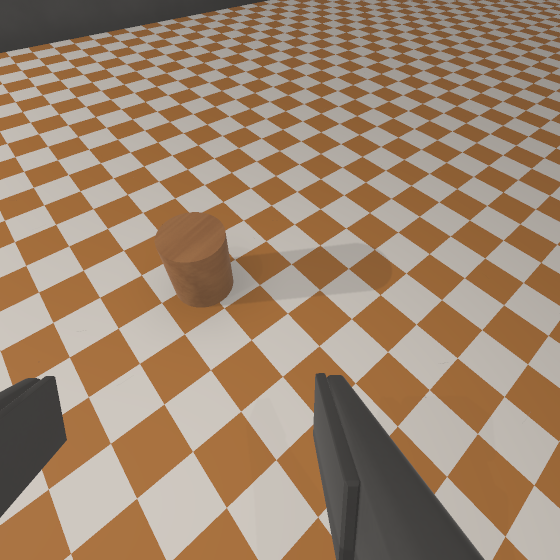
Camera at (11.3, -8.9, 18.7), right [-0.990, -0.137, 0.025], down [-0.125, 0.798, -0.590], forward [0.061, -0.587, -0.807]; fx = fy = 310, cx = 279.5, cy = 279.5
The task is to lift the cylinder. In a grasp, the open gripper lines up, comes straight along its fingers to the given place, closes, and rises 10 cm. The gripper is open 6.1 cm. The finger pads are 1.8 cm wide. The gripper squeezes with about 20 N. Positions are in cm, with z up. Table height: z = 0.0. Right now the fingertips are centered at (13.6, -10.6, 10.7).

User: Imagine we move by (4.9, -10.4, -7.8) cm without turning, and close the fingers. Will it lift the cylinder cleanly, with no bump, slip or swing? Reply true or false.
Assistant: true
